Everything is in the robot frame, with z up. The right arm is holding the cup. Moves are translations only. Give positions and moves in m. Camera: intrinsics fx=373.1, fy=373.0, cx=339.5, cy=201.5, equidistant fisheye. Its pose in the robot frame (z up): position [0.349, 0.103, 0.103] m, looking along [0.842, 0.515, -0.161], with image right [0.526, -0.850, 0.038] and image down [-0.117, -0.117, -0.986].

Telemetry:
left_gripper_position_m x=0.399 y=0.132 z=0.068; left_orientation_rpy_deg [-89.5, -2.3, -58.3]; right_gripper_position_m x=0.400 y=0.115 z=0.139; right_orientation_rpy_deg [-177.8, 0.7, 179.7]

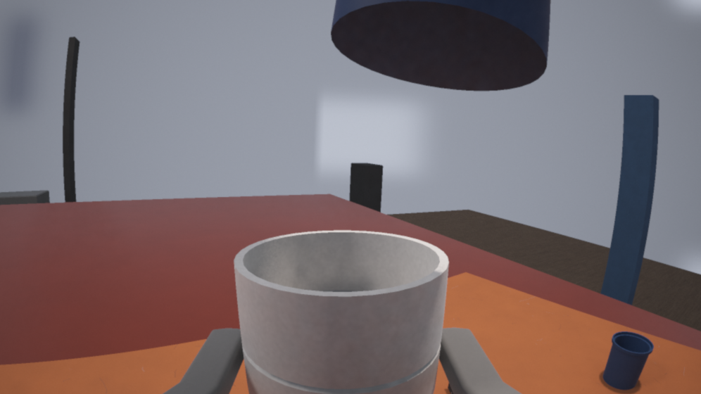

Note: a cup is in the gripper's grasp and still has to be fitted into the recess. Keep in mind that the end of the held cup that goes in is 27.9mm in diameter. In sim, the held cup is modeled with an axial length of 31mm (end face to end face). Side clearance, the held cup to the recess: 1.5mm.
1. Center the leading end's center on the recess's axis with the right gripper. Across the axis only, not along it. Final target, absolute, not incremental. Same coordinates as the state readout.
x=0.402 y=0.131 z=0.138
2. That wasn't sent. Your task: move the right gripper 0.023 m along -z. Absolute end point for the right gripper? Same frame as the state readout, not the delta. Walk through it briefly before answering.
Now at x=0.400 y=0.115 z=0.139
Move by x=0.000 y=0.000 z=-0.023
x: 0.400 + 0.000 = 0.400
y: 0.115 + 0.000 = 0.115
z: 0.139 - 0.023 = 0.116
=> x=0.400 y=0.115 z=0.116
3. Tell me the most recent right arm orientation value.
[-177.8, 0.7, 179.7]
